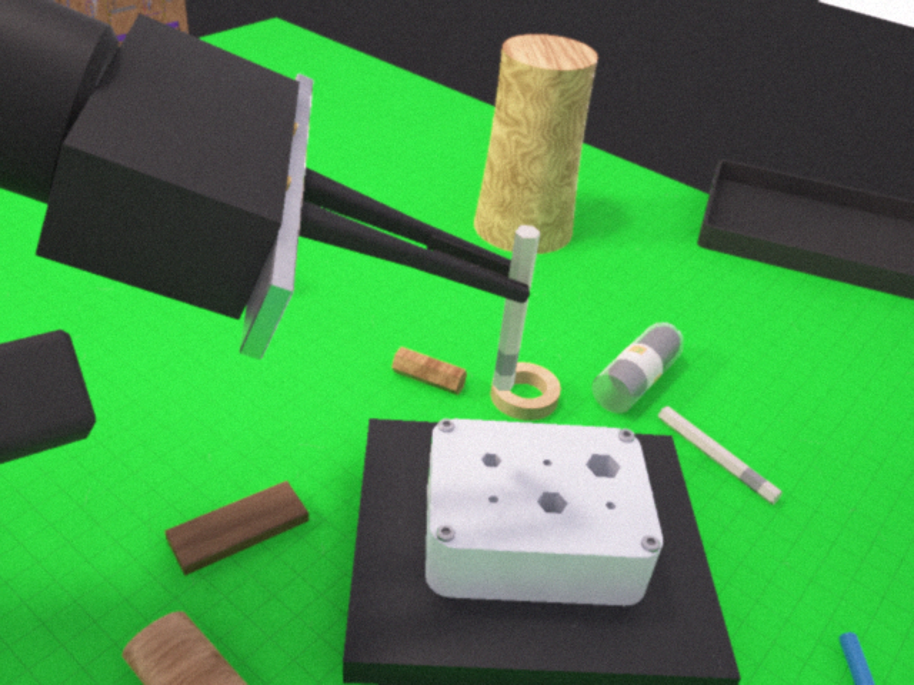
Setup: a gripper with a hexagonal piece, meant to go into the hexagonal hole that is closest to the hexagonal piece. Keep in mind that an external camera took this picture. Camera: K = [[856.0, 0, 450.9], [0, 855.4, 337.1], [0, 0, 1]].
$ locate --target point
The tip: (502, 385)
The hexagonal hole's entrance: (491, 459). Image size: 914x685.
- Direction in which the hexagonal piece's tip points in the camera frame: [-0.08, 0.75, 0.65]
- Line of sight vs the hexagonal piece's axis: 47°
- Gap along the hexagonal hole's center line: 39 mm
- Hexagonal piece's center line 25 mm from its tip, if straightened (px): (511, 331)
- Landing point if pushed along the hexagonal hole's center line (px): (491, 457)

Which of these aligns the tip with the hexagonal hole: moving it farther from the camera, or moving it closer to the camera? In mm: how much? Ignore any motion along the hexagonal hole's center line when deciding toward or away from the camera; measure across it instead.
1 mm closer
